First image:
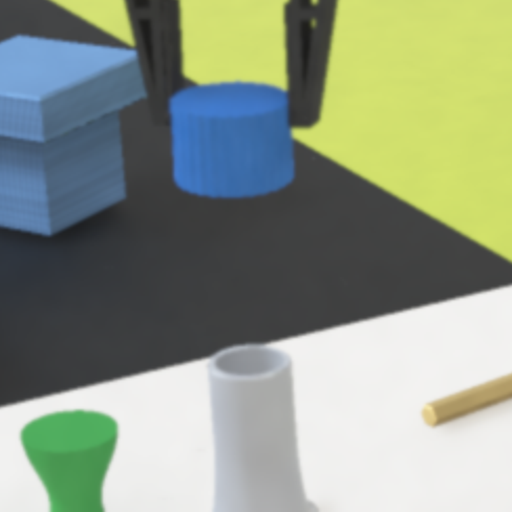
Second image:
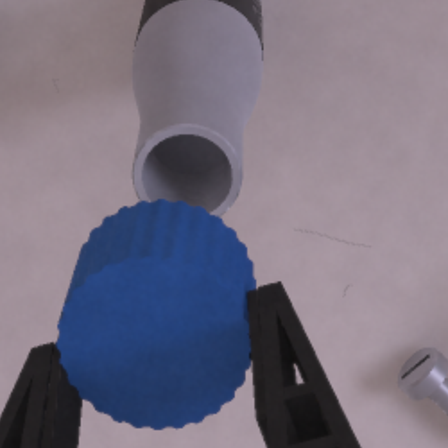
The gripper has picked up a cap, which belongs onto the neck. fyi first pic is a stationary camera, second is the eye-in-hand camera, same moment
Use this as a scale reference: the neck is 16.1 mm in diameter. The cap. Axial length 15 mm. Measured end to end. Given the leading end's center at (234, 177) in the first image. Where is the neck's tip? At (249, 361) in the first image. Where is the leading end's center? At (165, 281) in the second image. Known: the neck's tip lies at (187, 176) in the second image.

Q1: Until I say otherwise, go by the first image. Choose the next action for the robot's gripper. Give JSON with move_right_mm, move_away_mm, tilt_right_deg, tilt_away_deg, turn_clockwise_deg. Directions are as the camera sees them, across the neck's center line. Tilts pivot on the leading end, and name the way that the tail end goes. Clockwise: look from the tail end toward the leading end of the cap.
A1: {"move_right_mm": 0.2, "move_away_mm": 2.4, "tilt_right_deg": -2, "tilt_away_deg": 1, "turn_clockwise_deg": 0}
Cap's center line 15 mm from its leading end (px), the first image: (230, 99)
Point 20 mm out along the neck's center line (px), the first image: (241, 261)
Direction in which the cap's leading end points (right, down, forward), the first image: [0.05, 0.97, 0.25]
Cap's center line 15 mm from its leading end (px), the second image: (154, 344)
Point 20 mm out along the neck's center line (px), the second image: (181, 235)
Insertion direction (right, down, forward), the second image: [0.05, -0.32, 0.95]
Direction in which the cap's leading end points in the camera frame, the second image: [0.09, -0.32, 0.94]
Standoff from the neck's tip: 37.5 mm
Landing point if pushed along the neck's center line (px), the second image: (178, 163)
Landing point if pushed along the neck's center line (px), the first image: (248, 366)
